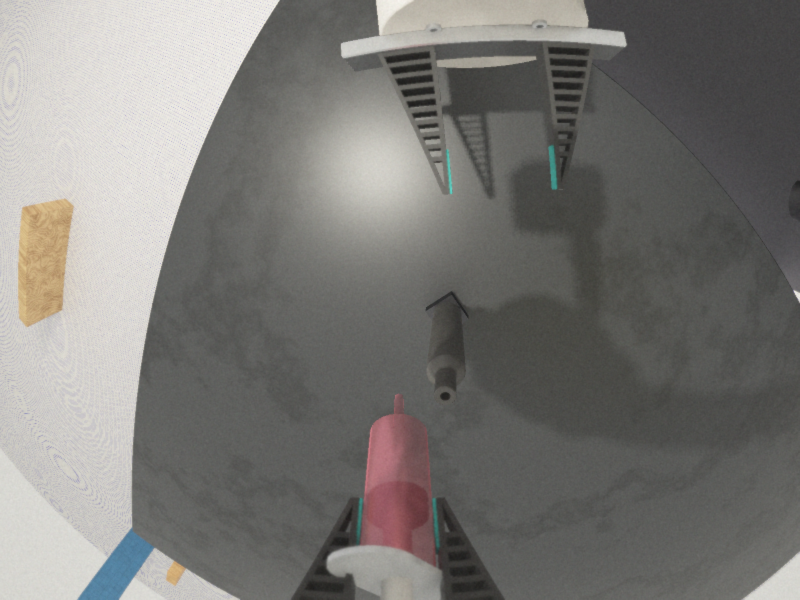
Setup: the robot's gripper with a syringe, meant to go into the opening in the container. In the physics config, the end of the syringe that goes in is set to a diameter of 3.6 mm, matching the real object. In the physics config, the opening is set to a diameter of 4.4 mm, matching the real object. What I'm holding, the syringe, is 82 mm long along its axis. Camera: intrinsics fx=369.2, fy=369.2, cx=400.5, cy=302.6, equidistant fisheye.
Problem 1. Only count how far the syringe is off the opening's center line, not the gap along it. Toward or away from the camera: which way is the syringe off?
Toward the camera
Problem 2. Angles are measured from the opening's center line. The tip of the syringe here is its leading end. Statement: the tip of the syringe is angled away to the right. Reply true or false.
false
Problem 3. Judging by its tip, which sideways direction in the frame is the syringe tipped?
Left
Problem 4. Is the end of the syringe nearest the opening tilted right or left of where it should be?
left
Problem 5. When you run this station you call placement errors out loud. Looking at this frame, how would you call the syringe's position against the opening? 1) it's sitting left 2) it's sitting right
1
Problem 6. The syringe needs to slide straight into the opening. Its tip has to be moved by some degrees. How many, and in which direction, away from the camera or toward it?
6 degrees, away from the camera.
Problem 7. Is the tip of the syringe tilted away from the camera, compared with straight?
No
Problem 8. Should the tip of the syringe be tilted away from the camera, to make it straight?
Yes
